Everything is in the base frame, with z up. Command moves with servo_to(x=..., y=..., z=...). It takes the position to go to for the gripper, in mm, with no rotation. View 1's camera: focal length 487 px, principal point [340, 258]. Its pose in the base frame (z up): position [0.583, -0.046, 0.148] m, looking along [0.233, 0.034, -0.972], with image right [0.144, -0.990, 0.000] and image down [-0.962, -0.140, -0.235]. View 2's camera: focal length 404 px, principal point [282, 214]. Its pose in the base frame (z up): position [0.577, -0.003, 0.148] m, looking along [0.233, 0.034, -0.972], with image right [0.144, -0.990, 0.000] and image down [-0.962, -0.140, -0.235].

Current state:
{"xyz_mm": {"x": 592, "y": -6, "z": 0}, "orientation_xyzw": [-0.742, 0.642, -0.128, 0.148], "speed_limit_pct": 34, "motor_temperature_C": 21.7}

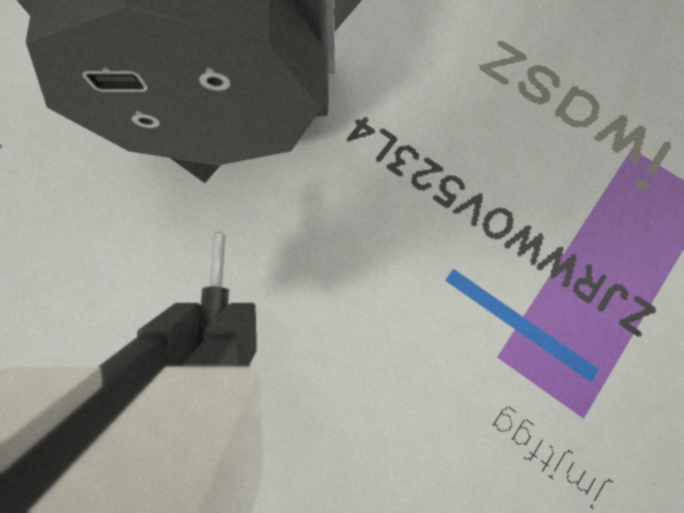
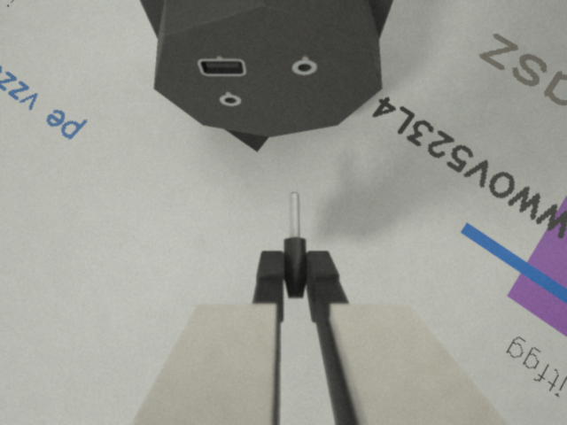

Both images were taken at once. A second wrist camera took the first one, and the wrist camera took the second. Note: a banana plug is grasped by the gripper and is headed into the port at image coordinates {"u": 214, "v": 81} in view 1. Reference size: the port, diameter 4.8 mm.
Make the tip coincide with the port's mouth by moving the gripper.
servo_to(x=628, y=-4, z=26)
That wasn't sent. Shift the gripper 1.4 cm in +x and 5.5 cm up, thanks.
servo_to(x=606, y=-6, z=55)
